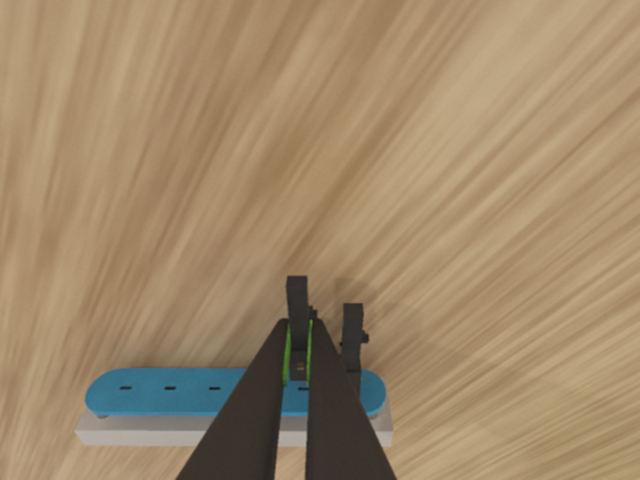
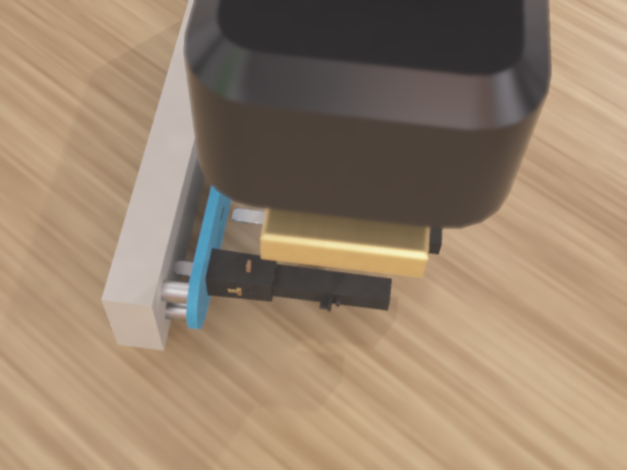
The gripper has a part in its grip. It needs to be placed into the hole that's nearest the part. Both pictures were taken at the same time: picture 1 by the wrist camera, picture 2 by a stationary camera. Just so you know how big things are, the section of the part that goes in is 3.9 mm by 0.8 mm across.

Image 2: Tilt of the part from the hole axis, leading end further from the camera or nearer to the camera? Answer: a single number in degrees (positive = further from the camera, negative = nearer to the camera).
0
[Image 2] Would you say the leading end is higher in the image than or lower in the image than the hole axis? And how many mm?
0.0 mm
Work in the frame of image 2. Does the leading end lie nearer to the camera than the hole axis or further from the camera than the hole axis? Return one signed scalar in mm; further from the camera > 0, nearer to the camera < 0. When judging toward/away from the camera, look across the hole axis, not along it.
0.0
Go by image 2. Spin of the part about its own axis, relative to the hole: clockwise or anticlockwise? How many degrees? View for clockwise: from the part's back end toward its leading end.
0 deg
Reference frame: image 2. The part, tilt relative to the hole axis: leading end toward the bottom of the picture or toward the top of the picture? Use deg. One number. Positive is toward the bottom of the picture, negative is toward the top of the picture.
0
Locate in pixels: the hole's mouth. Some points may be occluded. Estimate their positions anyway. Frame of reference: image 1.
[303, 388]
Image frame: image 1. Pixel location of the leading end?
[303, 384]
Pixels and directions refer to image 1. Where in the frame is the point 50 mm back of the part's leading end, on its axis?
[296, 283]
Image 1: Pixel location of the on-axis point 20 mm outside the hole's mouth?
[301, 354]
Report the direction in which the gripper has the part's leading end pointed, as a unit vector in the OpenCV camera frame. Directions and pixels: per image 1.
[0.00, 0.82, 0.57]
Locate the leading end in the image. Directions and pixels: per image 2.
[232, 214]
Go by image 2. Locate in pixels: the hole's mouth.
[222, 213]
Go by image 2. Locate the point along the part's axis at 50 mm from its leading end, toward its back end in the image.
[437, 238]
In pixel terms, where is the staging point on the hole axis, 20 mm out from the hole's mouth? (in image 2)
[303, 223]
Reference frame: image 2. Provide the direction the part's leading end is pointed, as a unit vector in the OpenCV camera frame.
[-0.99, -0.12, 0.04]
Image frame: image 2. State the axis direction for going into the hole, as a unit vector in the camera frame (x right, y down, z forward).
[-0.99, -0.12, 0.04]
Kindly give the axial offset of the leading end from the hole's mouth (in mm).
2.5 mm
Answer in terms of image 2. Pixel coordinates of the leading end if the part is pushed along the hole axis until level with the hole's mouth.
[222, 213]
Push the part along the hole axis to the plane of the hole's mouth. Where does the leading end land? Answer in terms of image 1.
[303, 388]
